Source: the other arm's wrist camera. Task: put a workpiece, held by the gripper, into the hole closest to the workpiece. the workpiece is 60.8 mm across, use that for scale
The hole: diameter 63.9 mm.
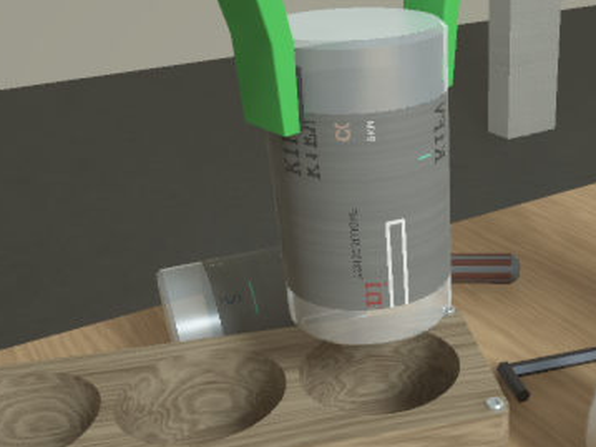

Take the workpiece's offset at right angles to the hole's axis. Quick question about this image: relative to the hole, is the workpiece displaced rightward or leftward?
It's displaced leftward.
